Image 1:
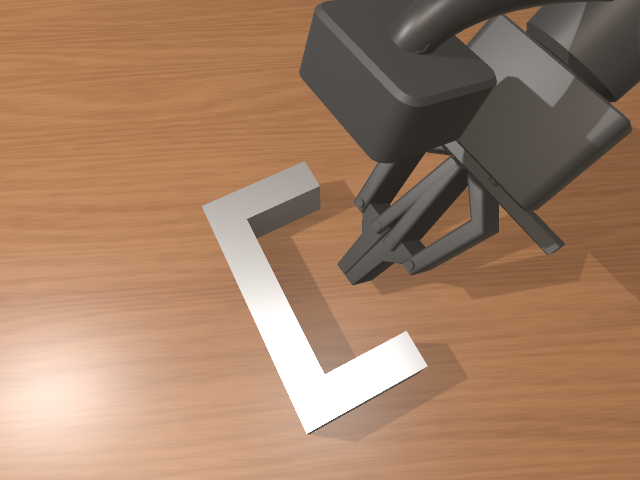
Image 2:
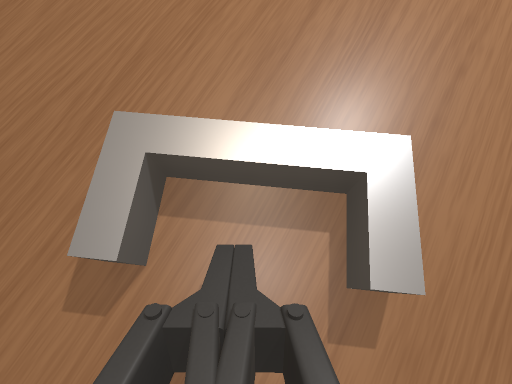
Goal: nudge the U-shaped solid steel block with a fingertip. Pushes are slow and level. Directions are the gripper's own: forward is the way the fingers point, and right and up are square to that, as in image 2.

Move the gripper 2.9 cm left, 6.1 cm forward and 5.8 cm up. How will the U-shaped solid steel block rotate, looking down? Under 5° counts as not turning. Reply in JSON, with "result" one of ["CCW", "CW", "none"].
{"result": "CW"}

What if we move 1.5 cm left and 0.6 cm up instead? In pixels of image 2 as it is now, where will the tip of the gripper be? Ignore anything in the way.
[199, 253]

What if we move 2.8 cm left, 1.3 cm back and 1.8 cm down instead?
[166, 321]

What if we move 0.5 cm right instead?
[248, 265]
